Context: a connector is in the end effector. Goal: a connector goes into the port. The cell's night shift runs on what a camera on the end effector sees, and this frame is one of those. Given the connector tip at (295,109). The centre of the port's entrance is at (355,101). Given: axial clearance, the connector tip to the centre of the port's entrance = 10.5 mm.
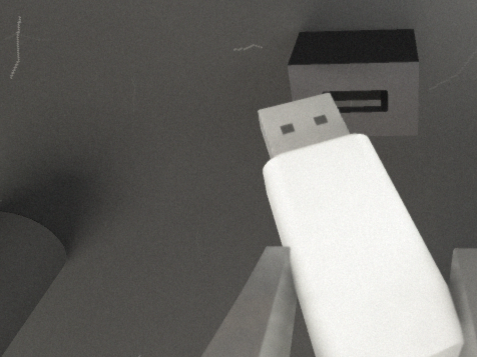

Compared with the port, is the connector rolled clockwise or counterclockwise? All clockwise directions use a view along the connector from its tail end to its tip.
Clockwise

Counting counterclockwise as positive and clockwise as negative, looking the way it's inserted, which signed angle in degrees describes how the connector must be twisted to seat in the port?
2°

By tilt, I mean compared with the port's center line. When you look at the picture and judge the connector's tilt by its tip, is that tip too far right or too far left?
The tip is too far left.

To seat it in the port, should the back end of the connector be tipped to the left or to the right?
left

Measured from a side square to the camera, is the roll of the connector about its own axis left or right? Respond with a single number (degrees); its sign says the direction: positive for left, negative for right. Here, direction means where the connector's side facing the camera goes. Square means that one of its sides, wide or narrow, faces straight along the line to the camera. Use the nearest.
-12

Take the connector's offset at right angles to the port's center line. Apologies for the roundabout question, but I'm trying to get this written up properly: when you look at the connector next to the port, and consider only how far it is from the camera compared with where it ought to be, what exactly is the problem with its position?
It's too close to the camera

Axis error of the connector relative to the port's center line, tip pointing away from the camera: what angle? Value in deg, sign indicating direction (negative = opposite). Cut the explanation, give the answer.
-8

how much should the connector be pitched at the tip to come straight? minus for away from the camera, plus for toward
-8°

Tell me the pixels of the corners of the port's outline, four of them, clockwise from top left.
(321,91), (387,89), (388,111), (323,113)

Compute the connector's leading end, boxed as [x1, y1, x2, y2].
[257, 91, 329, 128]

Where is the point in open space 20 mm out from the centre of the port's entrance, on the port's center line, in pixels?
(349,171)

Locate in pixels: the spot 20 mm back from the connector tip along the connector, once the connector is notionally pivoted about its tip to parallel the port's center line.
(271,195)

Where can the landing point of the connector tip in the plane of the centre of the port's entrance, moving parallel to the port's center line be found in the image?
(303,78)

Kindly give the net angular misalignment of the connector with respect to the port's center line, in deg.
27
